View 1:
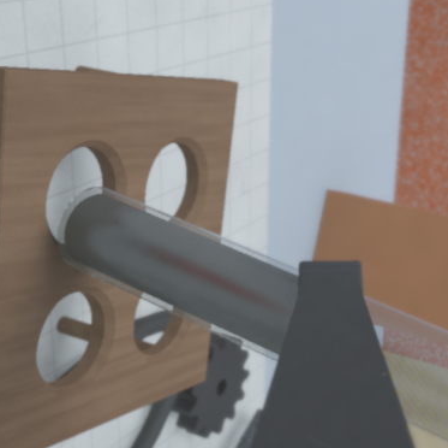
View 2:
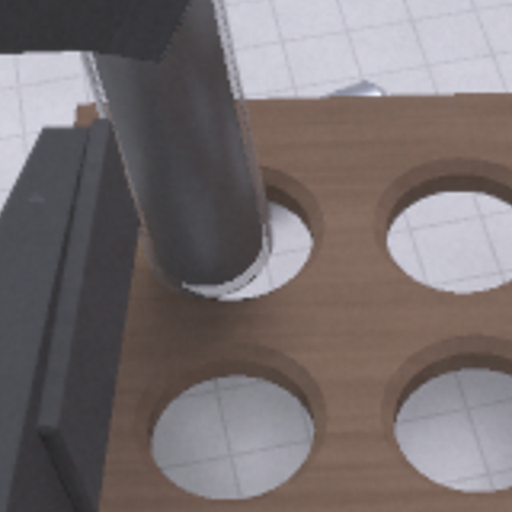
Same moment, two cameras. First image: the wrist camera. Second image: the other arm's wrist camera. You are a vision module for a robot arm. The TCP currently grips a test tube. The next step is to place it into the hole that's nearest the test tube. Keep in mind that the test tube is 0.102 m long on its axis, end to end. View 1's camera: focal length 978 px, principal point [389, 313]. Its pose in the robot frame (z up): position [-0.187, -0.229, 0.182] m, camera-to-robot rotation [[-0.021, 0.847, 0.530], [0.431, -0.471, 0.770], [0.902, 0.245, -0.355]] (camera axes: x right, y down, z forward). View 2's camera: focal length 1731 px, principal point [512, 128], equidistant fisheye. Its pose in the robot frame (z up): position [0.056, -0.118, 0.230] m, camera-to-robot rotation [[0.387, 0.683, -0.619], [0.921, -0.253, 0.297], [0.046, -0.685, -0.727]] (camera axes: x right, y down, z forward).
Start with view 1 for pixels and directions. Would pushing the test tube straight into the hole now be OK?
No. Tilt the test tube's rear end 7° up in the image, pivoting on its tip. Shift the test tube 5.5 mm up in the image and 1.7 mm away from the camera. Then slide it straight in.
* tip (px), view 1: [86, 225]
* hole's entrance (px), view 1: [88, 199]
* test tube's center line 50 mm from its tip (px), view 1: [280, 311]
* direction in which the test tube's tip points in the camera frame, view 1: [-0.85, -0.36, 0.38]
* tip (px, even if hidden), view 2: [210, 246]
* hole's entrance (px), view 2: [235, 230]
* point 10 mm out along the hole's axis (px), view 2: [229, 182]
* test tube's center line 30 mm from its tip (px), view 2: [174, 113]
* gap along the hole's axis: 2.4 mm
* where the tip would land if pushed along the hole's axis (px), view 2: [211, 258]
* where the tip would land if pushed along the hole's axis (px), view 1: [77, 223]
